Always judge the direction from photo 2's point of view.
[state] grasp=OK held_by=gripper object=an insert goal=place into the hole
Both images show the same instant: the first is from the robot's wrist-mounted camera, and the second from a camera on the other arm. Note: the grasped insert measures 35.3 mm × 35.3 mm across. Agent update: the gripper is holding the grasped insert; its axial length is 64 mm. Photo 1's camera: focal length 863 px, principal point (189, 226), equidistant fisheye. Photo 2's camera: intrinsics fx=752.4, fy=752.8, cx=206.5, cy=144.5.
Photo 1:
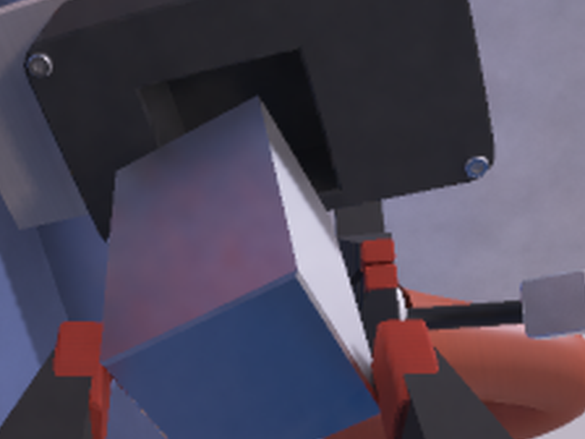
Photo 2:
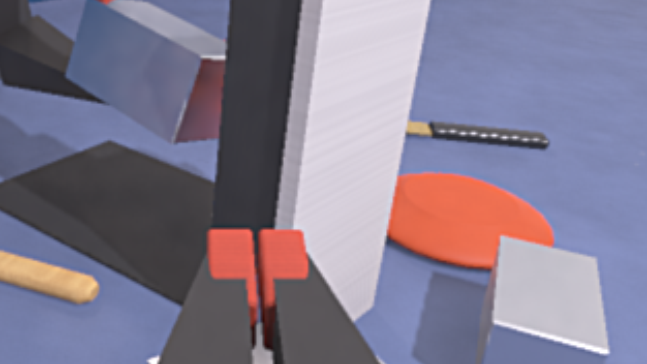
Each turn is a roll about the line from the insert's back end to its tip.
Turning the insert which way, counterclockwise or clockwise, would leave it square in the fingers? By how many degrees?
30° counterclockwise
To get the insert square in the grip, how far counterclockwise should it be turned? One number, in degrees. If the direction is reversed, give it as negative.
30
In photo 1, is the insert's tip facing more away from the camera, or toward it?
away
